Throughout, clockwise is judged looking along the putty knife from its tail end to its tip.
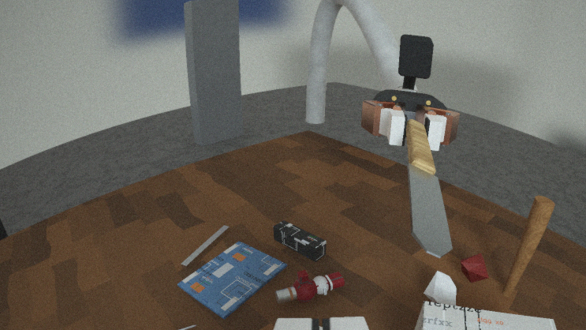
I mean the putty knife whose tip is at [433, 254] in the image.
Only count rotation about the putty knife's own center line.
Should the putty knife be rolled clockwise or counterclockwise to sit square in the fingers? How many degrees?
Clockwise, 19°
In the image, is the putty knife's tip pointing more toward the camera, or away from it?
Toward
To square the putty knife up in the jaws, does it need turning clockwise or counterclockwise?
Clockwise
